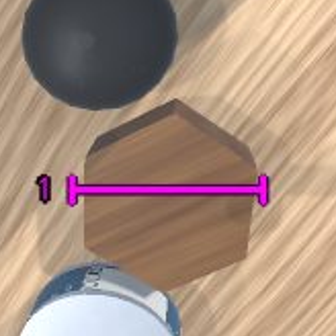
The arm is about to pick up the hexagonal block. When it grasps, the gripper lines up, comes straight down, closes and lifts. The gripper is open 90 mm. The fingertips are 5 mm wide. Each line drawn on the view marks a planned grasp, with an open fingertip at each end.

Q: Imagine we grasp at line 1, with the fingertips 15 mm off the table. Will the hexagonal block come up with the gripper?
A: Yes
